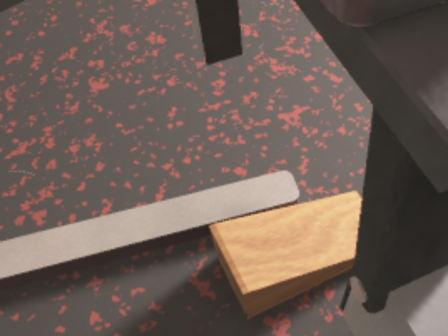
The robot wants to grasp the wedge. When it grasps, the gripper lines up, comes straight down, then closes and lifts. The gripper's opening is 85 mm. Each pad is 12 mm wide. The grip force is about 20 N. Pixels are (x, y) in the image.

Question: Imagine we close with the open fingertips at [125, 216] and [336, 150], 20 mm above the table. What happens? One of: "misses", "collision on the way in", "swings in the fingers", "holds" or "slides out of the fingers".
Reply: misses
